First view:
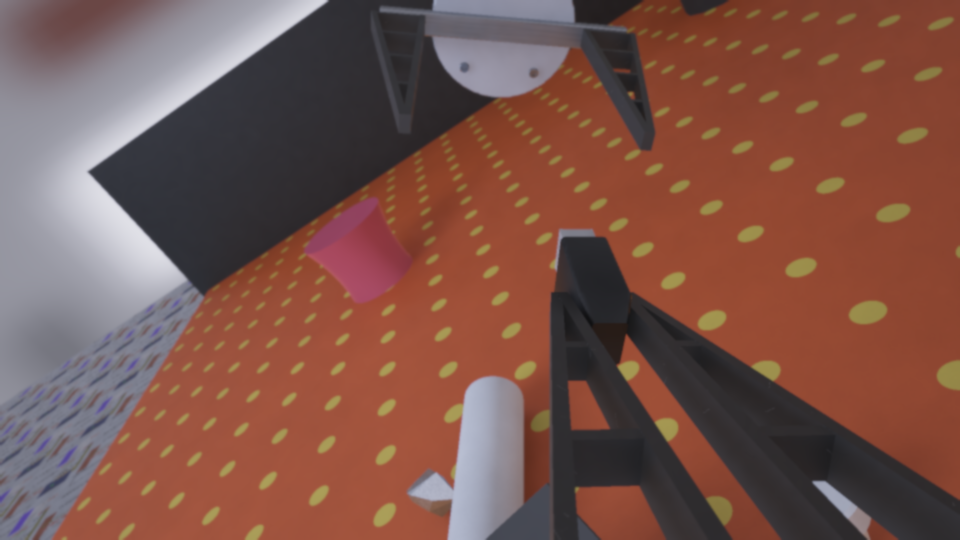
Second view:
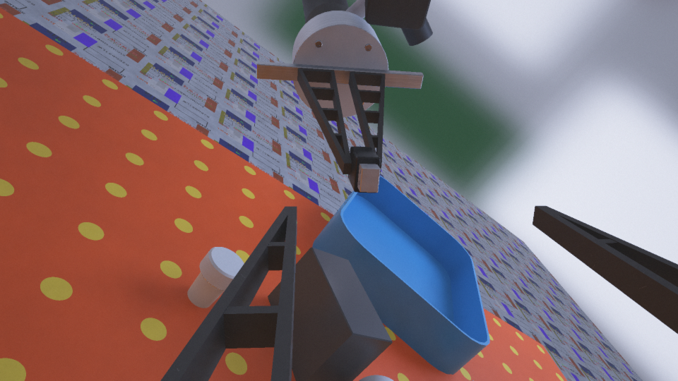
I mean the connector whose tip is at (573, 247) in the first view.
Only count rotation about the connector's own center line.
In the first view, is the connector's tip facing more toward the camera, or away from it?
away
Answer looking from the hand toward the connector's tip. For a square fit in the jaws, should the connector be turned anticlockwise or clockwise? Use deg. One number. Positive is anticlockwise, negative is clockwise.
0
